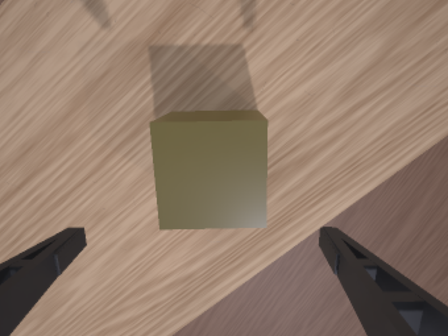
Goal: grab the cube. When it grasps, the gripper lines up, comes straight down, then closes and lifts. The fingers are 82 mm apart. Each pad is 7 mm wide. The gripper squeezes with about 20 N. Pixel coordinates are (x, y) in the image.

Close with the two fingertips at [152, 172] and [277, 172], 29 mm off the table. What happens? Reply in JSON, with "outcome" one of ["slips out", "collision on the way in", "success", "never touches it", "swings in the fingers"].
{"outcome": "success"}
